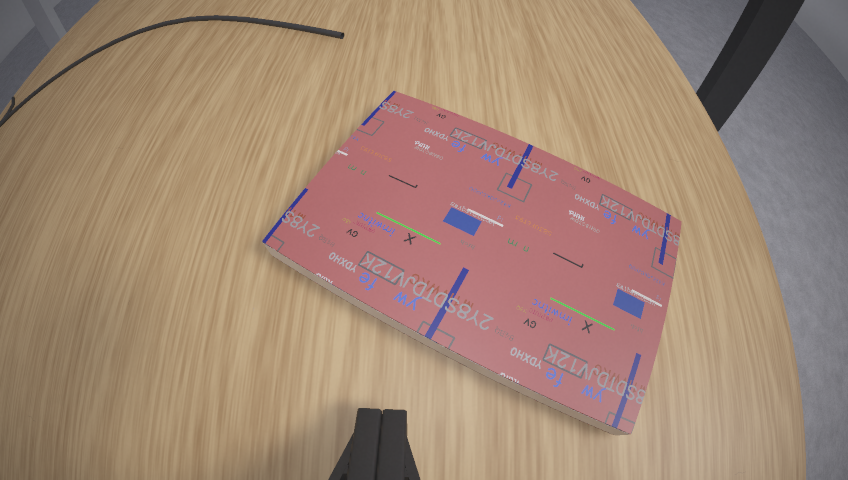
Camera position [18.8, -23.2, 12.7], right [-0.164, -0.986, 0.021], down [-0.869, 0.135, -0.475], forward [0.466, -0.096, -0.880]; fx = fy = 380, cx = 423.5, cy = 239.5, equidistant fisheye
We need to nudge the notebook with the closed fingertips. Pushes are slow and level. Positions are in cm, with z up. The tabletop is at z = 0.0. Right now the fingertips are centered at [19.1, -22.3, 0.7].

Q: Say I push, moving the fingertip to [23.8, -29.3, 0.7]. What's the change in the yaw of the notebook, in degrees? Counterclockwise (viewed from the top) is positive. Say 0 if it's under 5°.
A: 32

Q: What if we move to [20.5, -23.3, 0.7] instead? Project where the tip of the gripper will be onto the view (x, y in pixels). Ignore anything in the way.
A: [409, 375]
